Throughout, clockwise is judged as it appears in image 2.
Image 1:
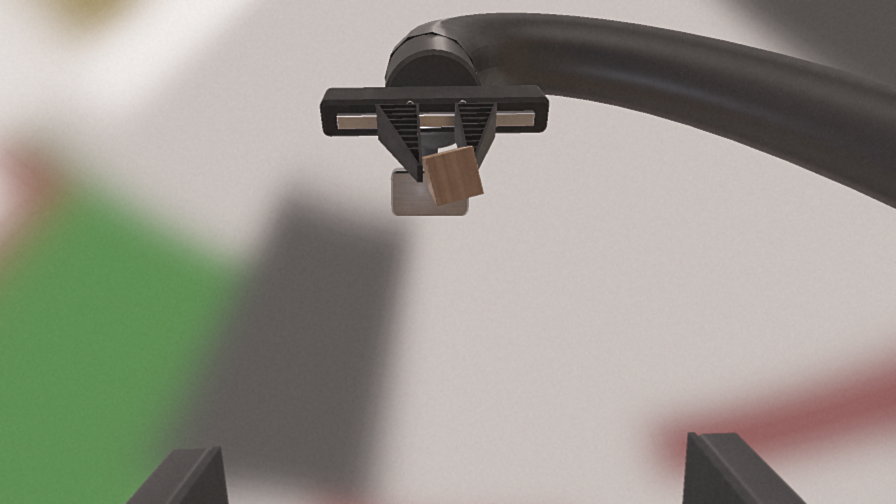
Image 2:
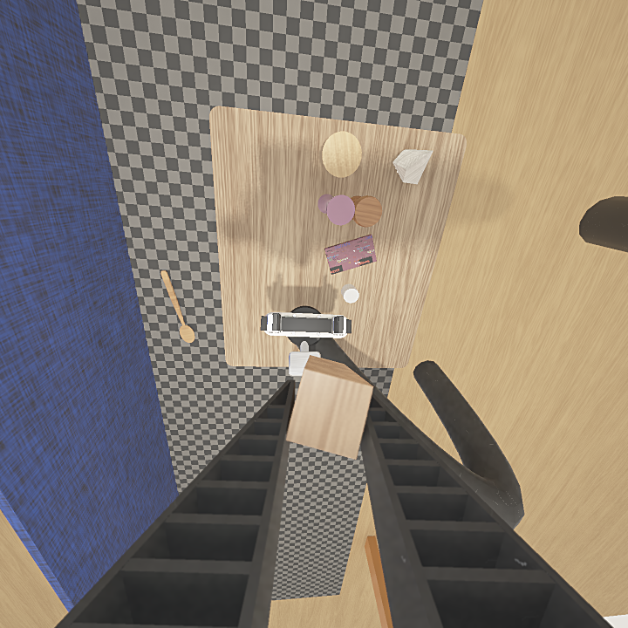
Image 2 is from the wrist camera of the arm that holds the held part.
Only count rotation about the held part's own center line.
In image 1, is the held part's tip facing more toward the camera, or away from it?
Toward

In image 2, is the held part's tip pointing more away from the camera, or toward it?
Away

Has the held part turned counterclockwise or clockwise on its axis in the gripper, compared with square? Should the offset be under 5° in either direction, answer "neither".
Clockwise
